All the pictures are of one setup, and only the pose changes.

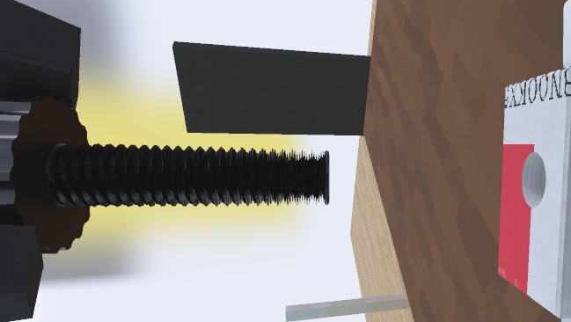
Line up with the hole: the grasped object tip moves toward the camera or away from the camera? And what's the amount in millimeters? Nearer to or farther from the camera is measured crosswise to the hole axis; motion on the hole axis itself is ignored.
0.0 mm
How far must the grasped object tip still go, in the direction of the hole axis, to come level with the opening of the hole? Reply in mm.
23.5 mm

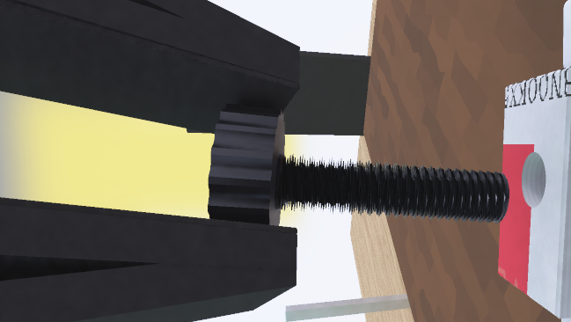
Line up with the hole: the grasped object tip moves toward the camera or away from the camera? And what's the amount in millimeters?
away, 1.0 mm
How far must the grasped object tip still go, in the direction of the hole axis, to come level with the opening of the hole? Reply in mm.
4.6 mm

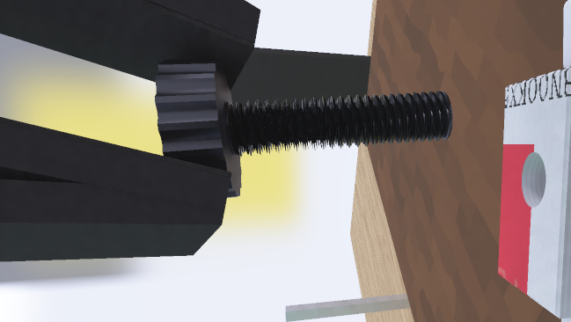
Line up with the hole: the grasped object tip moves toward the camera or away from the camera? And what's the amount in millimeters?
toward, 4.6 mm
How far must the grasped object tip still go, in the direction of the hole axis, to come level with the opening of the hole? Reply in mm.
9.8 mm

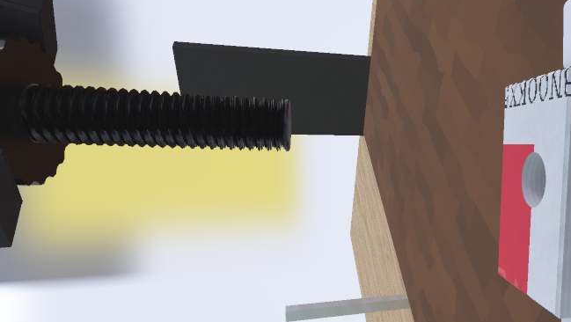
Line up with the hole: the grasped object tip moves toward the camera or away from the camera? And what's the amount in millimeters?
toward, 4.9 mm
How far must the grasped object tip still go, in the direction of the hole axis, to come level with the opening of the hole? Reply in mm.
27.7 mm

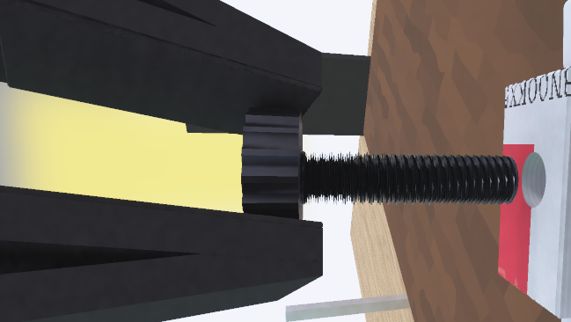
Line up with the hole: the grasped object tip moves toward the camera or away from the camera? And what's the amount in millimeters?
toward, 1.6 mm
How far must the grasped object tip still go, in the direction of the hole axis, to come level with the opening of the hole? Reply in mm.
2.4 mm

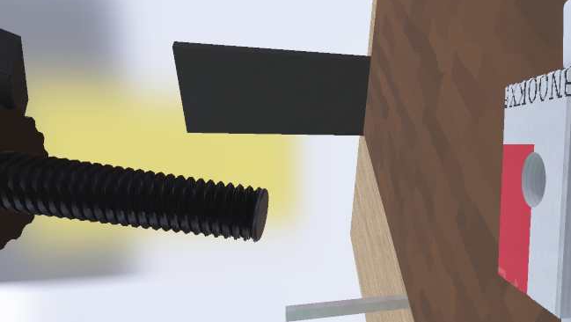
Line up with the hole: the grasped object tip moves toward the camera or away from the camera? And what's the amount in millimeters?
toward, 2.3 mm
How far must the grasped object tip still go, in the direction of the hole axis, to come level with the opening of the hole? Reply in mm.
30.3 mm

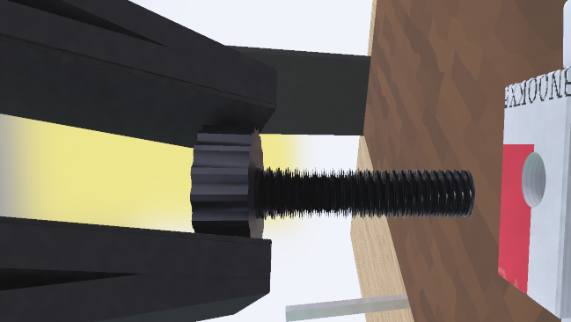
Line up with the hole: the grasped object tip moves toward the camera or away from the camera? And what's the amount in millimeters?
toward, 3.6 mm
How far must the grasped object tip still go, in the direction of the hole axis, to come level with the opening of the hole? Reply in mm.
7.0 mm
